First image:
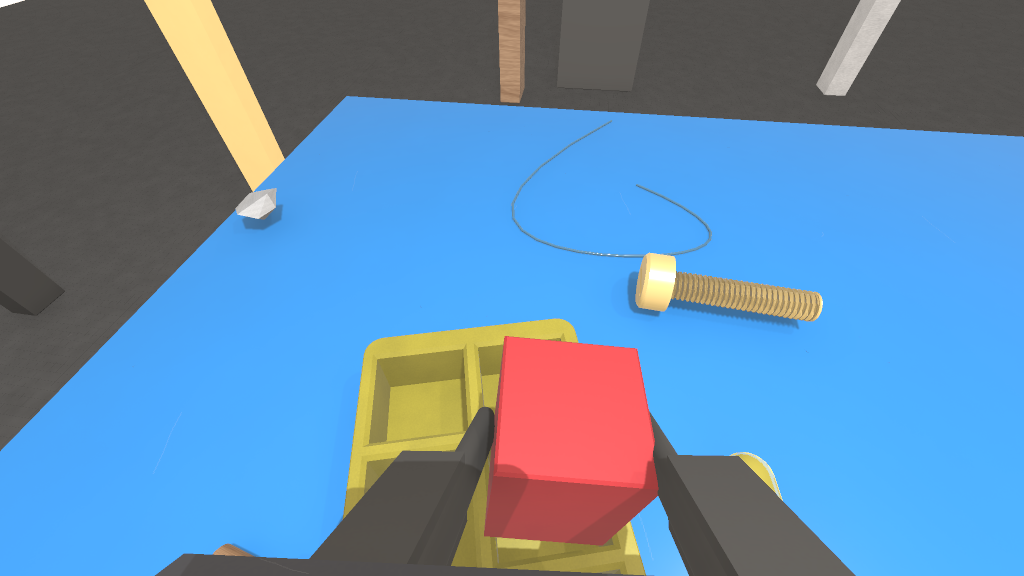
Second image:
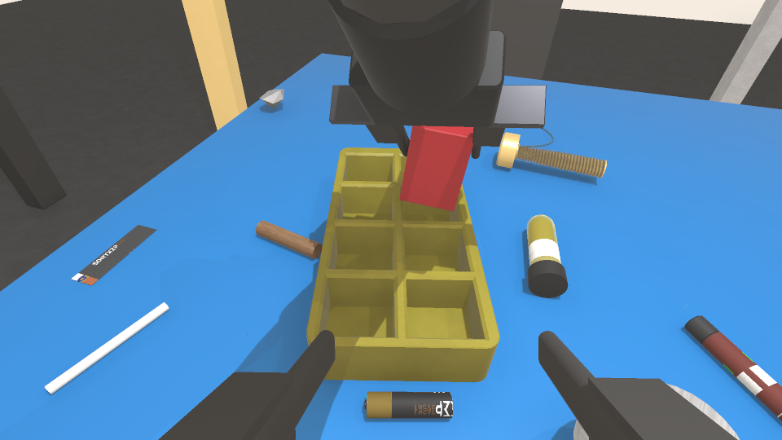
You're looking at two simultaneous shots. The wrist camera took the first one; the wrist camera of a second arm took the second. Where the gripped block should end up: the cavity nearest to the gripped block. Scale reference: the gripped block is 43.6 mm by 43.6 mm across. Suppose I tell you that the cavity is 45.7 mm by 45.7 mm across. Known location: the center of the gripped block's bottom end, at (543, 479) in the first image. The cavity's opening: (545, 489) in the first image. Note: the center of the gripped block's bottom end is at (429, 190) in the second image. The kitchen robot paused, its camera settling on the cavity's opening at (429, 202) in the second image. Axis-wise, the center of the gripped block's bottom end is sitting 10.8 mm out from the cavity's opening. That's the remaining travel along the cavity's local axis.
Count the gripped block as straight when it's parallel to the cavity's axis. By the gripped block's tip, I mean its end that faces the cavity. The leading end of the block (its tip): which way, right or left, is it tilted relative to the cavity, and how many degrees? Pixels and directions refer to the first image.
Left, 5°

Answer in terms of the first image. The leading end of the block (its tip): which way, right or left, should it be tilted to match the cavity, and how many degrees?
Right, 5°

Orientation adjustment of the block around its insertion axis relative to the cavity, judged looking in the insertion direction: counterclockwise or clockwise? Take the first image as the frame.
counterclockwise

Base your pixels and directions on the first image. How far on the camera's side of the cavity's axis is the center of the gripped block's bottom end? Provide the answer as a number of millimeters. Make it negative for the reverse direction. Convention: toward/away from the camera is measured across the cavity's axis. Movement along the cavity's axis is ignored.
-0.5

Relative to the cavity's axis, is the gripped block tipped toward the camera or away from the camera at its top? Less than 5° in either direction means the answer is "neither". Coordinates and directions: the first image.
neither

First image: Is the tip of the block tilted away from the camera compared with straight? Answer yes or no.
no

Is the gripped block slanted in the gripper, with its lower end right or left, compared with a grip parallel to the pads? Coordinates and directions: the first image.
left
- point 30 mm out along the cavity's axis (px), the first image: (549, 465)
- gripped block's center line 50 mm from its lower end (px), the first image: (565, 425)
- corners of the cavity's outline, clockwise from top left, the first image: (486, 443), (585, 430), (614, 543), (497, 562)
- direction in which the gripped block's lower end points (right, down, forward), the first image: [-0.09, 0.68, 0.73]
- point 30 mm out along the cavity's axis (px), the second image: (433, 172)
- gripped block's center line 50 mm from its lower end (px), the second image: (441, 137)
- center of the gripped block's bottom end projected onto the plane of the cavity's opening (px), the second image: (427, 201)
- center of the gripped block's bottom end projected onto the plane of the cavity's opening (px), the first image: (541, 487)
